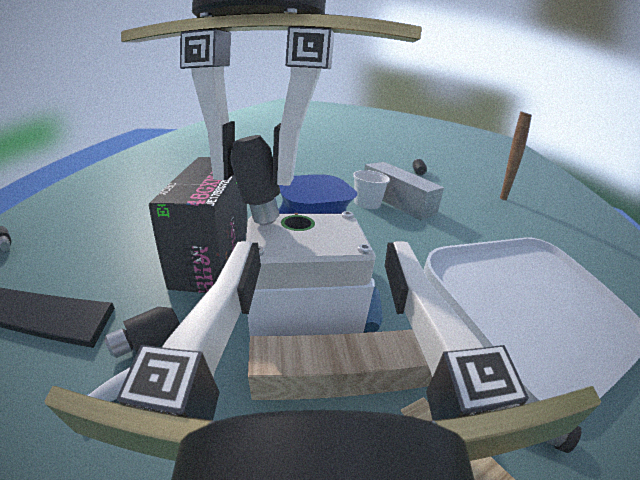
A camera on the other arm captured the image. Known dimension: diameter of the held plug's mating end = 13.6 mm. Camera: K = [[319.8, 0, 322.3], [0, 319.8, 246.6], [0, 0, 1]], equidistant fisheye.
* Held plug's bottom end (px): [267, 220]
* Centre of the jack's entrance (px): [297, 222]
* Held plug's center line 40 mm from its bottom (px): [248, 145]
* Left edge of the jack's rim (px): [284, 222]
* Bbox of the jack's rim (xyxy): [284, 216, 311, 229]
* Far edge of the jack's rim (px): [297, 216]
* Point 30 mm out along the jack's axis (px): [300, 167]
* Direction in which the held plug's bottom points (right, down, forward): [0.16, 0.85, 0.50]
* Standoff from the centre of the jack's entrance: 2 mm
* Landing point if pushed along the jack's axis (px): [267, 224]
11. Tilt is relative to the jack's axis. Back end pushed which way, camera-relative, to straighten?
Toward the camera.
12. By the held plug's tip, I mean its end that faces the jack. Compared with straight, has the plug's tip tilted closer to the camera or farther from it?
Closer to the camera.
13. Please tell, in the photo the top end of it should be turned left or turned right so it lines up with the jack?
right
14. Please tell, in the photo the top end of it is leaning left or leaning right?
left
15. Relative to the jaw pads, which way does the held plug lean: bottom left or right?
Right
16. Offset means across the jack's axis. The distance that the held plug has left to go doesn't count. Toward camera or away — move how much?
3 mm away from the camera.
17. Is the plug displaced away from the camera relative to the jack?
No
